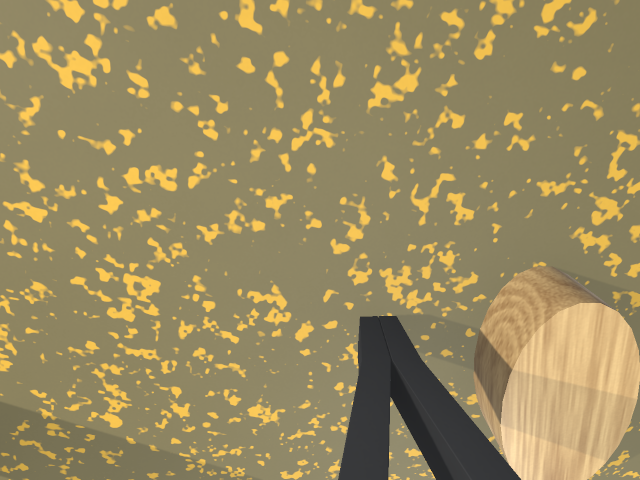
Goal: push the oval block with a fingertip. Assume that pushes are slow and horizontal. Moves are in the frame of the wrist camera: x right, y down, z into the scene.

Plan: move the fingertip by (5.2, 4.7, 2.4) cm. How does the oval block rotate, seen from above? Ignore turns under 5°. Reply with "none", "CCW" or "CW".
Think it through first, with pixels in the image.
The push goes from (376, 331) to (516, 447).
In the image, it goes mostly right.
The center of mass is at (548, 388). Projected to the push's height, it's at (542, 381).
The push's line passes below the center of mass.
Pushing right, below the center of mass, turns it counterclockwise.
Answer: CCW

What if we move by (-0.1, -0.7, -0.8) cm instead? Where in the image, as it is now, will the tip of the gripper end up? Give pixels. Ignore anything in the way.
(378, 311)
